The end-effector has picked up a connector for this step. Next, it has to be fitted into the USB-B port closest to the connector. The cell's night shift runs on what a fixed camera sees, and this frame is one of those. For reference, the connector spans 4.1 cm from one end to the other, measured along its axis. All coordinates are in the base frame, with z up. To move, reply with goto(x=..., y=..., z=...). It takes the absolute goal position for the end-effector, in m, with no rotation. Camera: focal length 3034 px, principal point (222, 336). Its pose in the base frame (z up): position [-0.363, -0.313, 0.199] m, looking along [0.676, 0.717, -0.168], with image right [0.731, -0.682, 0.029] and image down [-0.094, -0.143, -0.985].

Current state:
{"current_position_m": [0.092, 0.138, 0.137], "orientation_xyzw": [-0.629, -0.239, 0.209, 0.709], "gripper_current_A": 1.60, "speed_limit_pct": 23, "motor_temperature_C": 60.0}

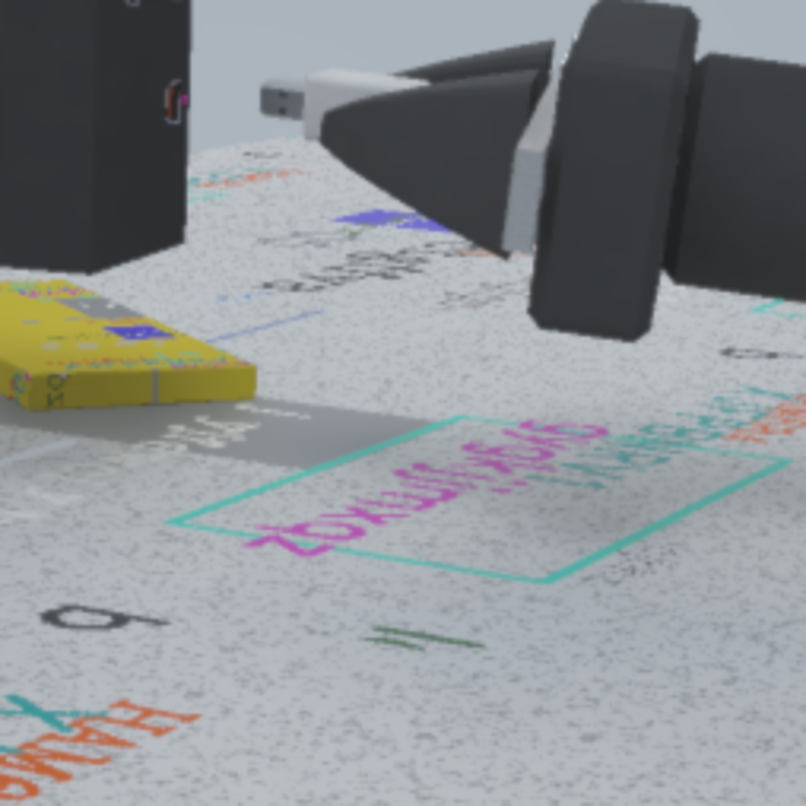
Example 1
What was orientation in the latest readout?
[-0.629, -0.239, 0.209, 0.709]
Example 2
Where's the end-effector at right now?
[0.092, 0.138, 0.137]
